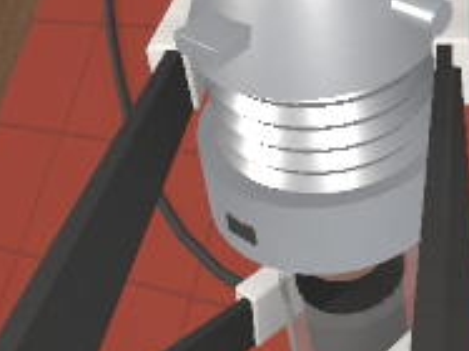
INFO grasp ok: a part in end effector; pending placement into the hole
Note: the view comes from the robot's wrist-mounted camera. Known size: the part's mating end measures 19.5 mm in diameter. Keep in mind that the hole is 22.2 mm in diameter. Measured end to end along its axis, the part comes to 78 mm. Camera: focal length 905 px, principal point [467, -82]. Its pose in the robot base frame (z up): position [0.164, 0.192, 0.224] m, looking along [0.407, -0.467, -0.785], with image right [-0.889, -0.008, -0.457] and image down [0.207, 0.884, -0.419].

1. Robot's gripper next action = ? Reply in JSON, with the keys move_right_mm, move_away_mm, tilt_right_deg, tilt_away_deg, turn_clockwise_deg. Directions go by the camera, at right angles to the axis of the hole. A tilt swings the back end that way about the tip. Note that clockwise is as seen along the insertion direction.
{"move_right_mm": 0.7, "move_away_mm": 0.0, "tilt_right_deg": -1, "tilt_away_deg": 0, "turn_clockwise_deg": 0}
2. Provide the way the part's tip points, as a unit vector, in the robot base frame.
[0.36, 0.56, -0.75]
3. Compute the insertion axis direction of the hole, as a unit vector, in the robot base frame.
[0.35, 0.56, -0.75]
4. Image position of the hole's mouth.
[350, 267]
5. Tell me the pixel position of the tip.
[344, 245]
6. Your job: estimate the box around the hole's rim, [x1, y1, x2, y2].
[299, 228, 401, 310]
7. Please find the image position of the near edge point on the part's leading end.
[348, 280]
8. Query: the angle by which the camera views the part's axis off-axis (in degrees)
43
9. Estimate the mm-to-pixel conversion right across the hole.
4.7
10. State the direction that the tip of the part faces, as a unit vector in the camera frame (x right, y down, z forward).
[0.02, 0.88, 0.47]
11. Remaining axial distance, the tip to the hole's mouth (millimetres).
6.7 mm
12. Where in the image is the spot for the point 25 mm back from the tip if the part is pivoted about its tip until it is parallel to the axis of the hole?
[332, 157]
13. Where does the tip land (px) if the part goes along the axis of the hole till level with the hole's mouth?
[347, 267]
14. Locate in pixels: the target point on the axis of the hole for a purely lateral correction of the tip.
[347, 245]
